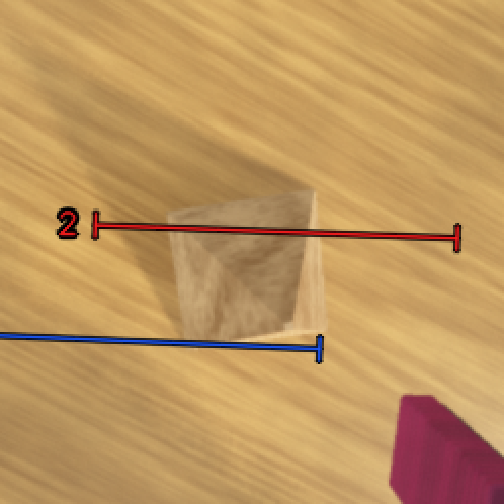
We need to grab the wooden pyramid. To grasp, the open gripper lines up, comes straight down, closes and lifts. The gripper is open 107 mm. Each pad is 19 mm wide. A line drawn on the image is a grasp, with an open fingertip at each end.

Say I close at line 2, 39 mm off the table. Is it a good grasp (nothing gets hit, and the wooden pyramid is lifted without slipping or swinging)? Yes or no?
No
